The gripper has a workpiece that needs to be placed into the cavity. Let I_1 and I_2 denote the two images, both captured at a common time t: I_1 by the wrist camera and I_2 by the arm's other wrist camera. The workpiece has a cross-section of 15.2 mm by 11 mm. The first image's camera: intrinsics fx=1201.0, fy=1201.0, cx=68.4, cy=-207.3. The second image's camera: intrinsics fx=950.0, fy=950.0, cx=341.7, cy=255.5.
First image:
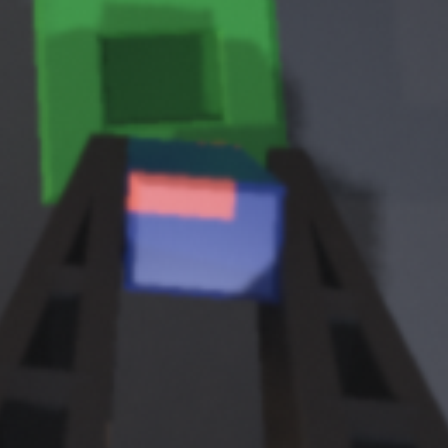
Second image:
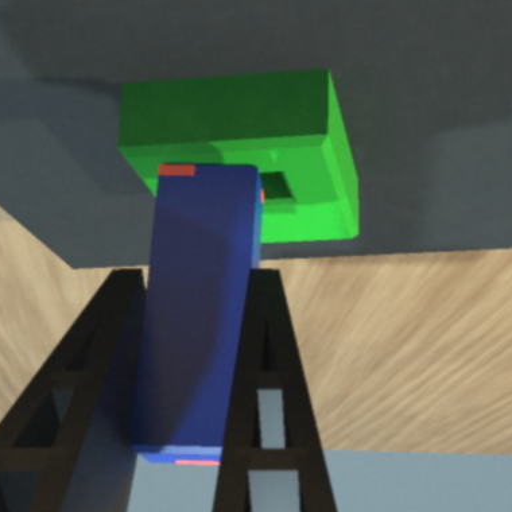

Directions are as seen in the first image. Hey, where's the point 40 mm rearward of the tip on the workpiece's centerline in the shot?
[201, 231]
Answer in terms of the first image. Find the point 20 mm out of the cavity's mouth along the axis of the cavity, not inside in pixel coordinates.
[165, 85]
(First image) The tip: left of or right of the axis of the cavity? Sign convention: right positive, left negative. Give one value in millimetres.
2
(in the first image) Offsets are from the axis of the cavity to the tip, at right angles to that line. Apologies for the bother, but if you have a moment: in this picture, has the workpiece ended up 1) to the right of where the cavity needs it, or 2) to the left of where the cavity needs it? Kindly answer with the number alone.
1
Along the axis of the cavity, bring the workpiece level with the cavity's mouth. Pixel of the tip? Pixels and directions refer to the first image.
[178, 178]
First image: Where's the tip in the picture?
[179, 181]
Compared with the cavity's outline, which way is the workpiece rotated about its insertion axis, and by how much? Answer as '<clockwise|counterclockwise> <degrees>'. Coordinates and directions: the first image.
clockwise 7
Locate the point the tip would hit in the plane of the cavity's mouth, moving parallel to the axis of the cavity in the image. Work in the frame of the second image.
[214, 156]
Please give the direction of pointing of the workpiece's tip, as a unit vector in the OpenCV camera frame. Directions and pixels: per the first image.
[0.03, 0.19, 0.98]
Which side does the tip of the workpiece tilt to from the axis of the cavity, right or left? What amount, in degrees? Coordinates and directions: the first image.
Left, 2 deg
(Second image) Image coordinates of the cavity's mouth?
[240, 190]
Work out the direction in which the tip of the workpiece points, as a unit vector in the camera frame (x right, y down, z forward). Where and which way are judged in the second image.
[0.03, -0.94, 0.35]
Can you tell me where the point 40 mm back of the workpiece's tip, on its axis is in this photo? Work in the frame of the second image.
[193, 427]
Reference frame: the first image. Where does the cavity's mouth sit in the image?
[162, 78]
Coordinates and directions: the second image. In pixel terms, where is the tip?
[213, 175]
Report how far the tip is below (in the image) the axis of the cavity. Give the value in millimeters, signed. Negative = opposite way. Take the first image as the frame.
13
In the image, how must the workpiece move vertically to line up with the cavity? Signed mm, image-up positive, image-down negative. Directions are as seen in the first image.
+13 mm
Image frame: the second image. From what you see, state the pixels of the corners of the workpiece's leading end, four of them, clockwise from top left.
[166, 162], [253, 164], [257, 188], [176, 187]
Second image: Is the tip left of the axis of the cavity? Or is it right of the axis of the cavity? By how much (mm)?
Left, 5 mm
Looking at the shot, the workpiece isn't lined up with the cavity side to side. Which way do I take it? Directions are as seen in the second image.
Right
